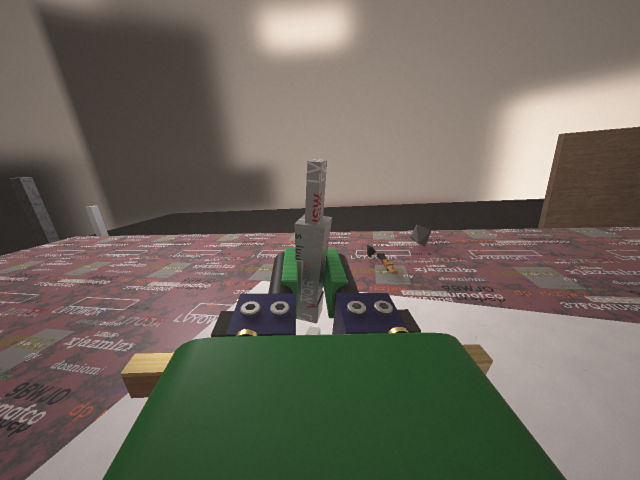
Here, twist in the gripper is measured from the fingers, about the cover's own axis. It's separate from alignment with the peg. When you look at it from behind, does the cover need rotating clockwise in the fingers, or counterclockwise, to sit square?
counterclockwise

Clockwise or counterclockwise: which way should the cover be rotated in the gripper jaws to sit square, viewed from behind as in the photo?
Counterclockwise

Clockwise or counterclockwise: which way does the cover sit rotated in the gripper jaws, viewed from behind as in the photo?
Clockwise

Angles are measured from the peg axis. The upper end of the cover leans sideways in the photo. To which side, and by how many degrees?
Right, 7.2°

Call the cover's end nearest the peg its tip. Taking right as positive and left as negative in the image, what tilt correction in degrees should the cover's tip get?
7.2°

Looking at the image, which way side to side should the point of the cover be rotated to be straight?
Right

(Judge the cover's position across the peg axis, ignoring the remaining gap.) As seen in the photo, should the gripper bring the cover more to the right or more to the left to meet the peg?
It should bring it more to the right.

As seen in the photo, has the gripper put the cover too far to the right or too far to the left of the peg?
It has put it too far to the left.

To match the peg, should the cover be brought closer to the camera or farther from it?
Farther

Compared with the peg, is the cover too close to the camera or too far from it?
Too close

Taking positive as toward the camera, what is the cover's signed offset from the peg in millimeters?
+2.1 mm

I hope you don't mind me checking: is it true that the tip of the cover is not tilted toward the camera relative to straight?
Yes

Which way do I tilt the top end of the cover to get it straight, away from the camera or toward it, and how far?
Away from the camera, 7.4 degrees
